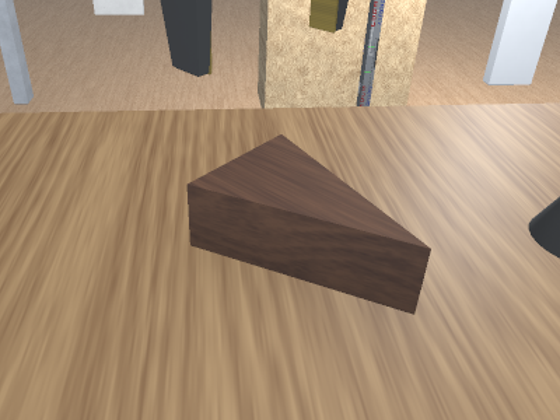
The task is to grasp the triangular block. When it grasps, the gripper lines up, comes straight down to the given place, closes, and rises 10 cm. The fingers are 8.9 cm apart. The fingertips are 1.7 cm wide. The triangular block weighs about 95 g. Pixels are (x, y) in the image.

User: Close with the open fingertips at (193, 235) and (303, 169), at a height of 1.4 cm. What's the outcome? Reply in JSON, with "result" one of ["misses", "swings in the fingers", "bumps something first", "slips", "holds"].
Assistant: {"result": "holds"}
